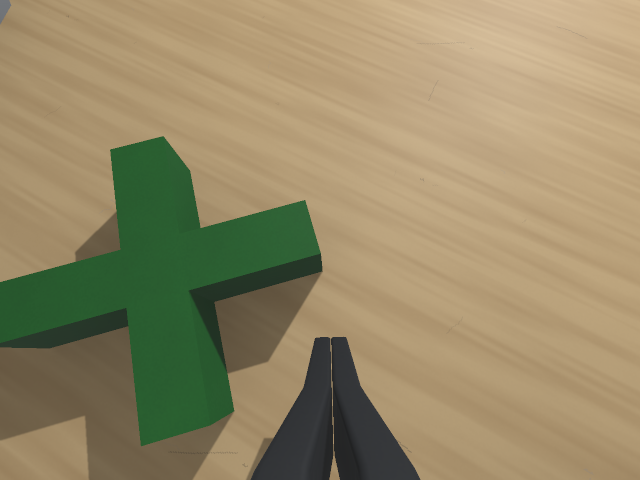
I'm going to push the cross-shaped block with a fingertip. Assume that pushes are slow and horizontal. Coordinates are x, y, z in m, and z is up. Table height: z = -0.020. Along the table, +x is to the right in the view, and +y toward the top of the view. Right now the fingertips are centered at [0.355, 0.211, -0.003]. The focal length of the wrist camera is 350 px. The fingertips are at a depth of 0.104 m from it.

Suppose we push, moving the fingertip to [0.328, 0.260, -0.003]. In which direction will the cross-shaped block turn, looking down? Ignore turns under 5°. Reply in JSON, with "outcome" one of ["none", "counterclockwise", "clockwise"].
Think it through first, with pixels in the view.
The push goes from [331, 368] to [252, 216].
In the view, it goes mostly up.
The center of mass is at [171, 277]. Projected to the push's height, it's at [164, 274].
The push's line passes right of the center of mass.
Pushing up, right of the center of mass, turns it counterclockwise.
Answer: {"outcome": "counterclockwise"}

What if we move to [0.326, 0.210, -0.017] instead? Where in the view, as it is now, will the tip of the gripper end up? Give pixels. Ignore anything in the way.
[245, 370]

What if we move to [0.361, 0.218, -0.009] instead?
[349, 345]

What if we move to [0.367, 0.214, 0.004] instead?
[373, 359]

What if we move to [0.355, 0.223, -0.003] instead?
[331, 328]
